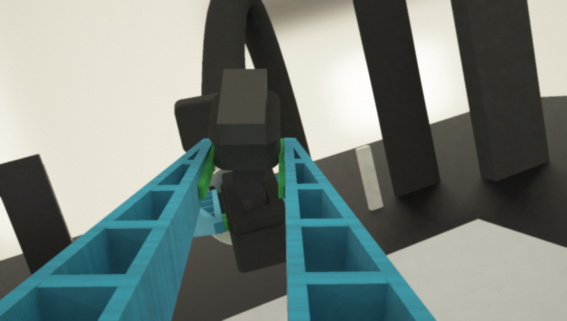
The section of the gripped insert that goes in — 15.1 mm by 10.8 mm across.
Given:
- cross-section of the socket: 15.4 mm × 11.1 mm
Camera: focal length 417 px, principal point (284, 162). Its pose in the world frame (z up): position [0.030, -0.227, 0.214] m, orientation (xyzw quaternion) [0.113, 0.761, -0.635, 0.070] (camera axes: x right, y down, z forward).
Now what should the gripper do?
Turn the gripped insert 15 degrees counterclockwise, as seen from its rear end. Then push it straight in.
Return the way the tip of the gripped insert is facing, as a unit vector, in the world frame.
[0.14, -0.65, -0.75]
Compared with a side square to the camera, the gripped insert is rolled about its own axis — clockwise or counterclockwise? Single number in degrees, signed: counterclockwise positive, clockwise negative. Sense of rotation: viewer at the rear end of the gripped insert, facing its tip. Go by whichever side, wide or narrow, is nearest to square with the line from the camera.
-7
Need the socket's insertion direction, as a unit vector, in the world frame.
[0.14, -0.65, -0.75]
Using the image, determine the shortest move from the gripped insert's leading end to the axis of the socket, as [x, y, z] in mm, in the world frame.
[0.0, 0.0, 0.0]
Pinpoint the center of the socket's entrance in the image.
(252, 192)
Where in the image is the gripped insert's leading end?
(252, 184)
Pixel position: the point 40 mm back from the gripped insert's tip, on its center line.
(244, 112)
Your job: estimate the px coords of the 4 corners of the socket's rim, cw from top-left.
(236, 180), (261, 175), (270, 204), (243, 210)
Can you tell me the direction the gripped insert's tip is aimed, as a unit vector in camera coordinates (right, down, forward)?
[0.00, 0.63, 0.77]
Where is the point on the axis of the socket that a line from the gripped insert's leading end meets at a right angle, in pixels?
(252, 184)
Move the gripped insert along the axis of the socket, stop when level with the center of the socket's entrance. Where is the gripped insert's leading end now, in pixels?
(252, 192)
